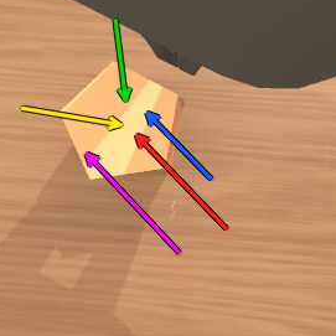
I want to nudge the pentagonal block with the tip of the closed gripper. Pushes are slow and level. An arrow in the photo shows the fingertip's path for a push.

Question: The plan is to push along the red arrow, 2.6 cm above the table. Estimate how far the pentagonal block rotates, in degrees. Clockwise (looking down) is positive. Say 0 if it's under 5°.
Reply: 0
